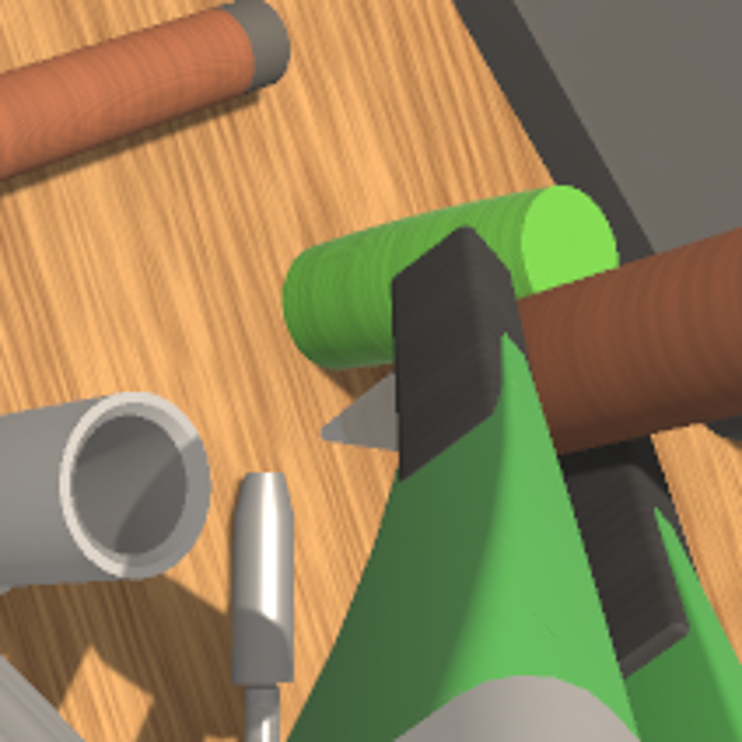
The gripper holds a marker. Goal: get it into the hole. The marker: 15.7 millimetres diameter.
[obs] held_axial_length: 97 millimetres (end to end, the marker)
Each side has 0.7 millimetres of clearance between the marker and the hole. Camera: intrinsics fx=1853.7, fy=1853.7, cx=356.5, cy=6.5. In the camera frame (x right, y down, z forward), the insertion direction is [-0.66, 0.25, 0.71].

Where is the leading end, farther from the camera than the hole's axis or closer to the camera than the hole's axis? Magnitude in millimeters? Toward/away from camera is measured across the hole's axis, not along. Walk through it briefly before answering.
Leading end at (325, 433), hole at (137, 483)
Gap along the axis ≈ 32.9 mm
Pushed straight in, it lands at (157, 457)
Its miss has a component of 22.6 px farther from the camera
Scale that way ≈ 6.58 px/mm
Offset = 22.6 / 6.58 = 3.4 mm
=> farther, 3.4 mm
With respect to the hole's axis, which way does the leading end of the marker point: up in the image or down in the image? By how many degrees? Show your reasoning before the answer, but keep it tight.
Leading end at (325, 433)
50 mm back along its center line: (636, 349)
If it were straight, that would be at (665, 386)
The difference has a component of 40.3 px up in the image
At about 10.84 px/mm, that's 40.3 / 10.84 = 3.7 mm
Its back end leans asin(3.7 / 50) = 4° that way, so its leading end points down in the image
=> down, 4°
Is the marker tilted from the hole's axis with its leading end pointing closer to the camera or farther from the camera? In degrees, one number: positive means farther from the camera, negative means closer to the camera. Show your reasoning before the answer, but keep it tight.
Leading end at (325, 433)
50 mm back along its center line: (636, 349)
If it were straight, that would be at (665, 386)
The difference has a component of 21.1 px closer to the camera
At about 6.82 px/mm, that's 21.1 / 6.82 = 3.1 mm
Its back end leans asin(3.1 / 50) = 4° that way, so its leading end points farther from the camera
=> 4
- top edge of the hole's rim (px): (131, 414)
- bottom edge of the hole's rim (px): (144, 554)
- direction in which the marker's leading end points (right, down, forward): [-0.60, 0.33, 0.73]
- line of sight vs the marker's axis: 37°
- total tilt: 6°
